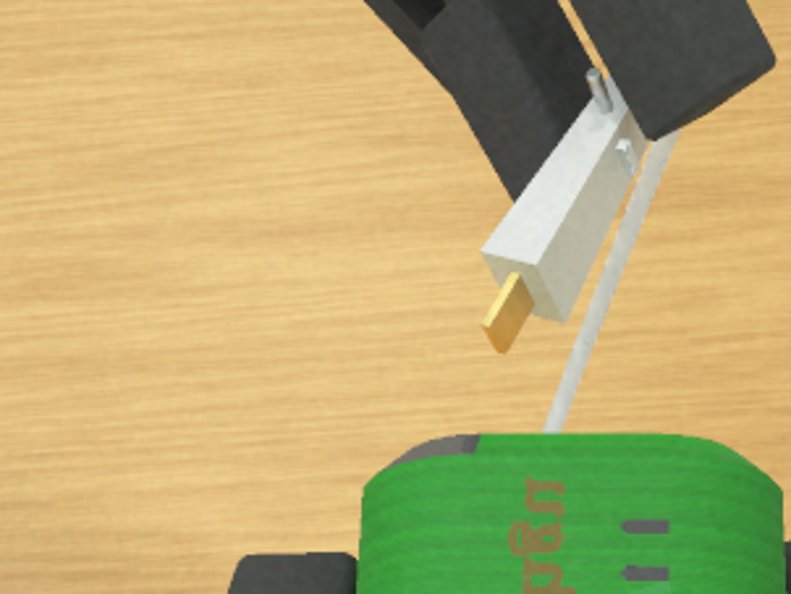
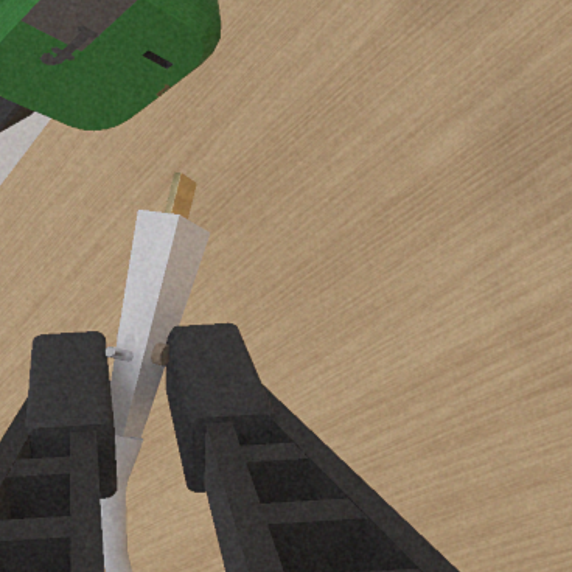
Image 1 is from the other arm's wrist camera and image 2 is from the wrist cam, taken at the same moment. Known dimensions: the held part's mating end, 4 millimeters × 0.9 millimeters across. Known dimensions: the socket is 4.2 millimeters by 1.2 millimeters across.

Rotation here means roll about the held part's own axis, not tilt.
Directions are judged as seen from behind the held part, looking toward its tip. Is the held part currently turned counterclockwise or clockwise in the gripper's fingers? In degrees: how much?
Counterclockwise, 35 deg
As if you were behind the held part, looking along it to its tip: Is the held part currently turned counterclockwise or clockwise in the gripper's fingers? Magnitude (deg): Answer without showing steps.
Counterclockwise, 35 deg
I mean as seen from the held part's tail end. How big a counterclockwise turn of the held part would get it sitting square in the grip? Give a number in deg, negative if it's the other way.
-35
